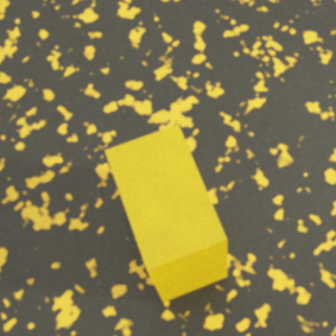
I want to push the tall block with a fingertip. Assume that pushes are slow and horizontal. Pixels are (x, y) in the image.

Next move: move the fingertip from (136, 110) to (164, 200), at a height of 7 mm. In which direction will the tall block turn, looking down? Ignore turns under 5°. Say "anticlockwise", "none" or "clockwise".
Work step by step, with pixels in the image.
In the image, it goes mostly down.
The center of mass is at (170, 217). Projected to the push's height, it's at (174, 233).
The push's line passes through the center of mass.
Pushing down, through the center of mass, slides it with almost no turn.
Answer: none
